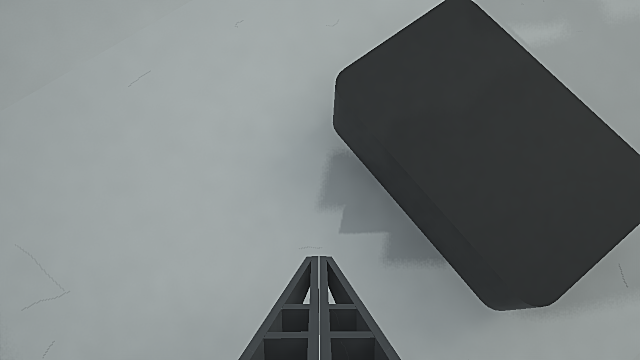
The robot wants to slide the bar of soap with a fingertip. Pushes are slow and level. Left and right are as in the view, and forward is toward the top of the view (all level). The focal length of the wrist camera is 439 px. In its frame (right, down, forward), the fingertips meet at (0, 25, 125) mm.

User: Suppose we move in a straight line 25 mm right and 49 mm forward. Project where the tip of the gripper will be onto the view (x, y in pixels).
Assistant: (397, 113)

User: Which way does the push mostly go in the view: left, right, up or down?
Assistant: up

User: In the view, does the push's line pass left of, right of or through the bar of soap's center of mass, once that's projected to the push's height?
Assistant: Left of it

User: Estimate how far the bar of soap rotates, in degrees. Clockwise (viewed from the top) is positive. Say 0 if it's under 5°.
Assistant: 16

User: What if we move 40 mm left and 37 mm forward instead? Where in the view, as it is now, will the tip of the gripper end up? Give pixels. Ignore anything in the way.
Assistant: (190, 147)

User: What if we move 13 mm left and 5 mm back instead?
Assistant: (273, 286)

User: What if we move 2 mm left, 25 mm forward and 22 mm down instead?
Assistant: (314, 204)

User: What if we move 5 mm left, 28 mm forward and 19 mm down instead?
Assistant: (303, 193)
